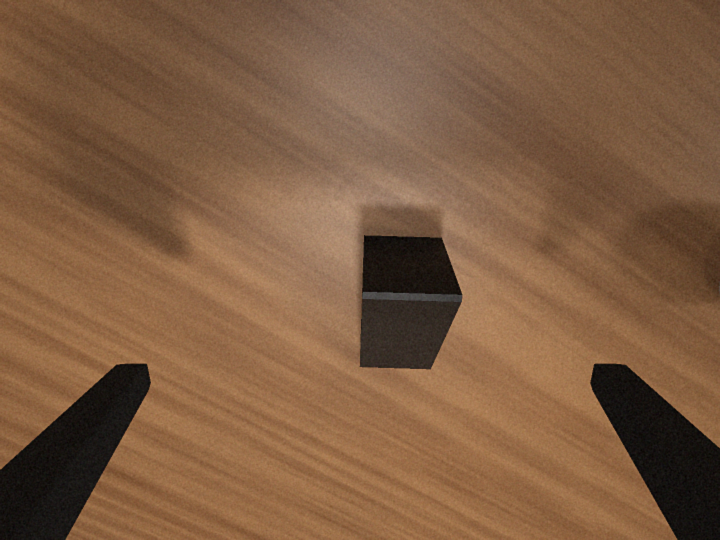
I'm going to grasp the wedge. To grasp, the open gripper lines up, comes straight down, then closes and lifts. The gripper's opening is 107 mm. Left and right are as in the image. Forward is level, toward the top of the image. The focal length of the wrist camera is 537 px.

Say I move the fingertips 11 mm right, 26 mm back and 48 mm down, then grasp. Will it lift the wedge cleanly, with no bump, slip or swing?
Yes

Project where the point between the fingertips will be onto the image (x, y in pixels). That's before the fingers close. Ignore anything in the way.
(399, 356)
